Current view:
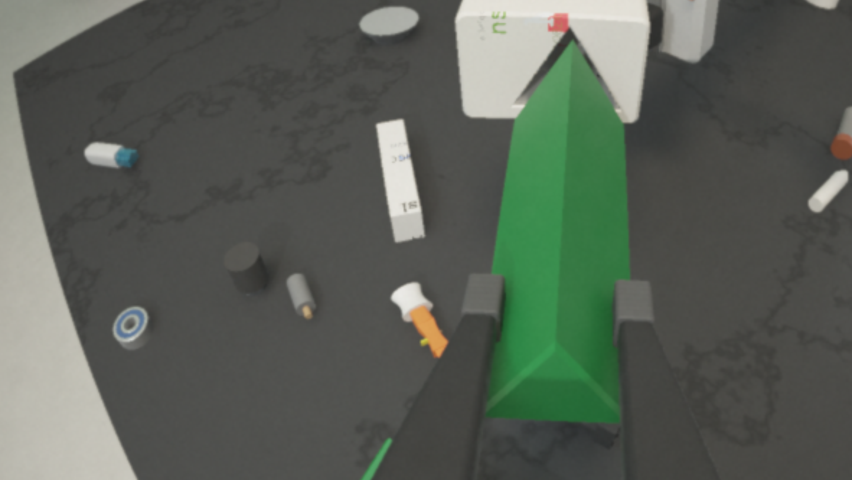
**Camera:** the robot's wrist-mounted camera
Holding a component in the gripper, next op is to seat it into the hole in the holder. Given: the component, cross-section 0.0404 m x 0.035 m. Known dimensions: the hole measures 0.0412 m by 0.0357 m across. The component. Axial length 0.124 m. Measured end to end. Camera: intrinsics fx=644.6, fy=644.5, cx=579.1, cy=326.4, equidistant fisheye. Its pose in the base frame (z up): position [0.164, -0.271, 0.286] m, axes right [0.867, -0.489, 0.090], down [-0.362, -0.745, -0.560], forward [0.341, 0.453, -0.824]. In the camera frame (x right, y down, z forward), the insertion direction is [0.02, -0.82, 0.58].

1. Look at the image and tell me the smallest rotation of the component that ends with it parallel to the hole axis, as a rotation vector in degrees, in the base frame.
[0, 0, 0]

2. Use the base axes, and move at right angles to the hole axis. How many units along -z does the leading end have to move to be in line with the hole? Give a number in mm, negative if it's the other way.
2.2

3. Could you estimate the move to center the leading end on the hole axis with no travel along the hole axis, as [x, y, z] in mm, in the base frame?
[-1.0, 0.6, -2.2]

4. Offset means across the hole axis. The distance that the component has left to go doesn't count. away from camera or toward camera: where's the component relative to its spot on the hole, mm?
toward camera, 2.1 mm

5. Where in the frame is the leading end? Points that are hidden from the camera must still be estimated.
[570, 93]

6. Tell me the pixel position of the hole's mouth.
[567, 82]

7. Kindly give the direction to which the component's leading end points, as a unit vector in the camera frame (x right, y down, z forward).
[0.02, -0.82, 0.58]

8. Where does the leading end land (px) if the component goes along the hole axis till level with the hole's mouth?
[571, 77]
